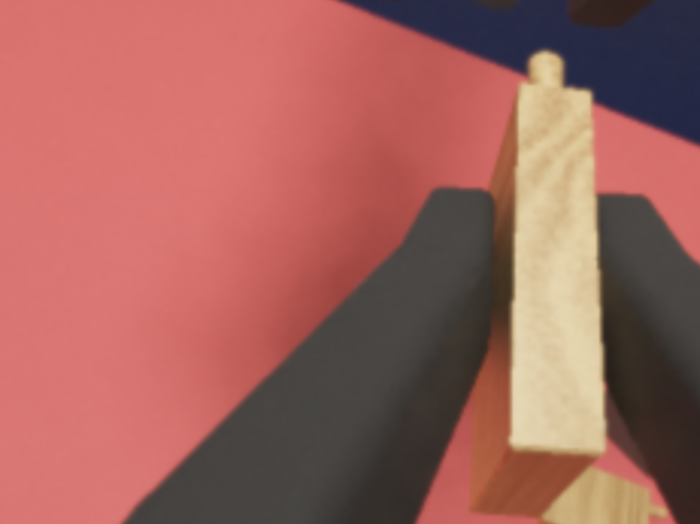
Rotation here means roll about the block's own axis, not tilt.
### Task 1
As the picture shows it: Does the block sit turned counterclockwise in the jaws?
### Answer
No

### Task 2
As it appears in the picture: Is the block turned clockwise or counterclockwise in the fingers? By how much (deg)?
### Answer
Clockwise, 8°
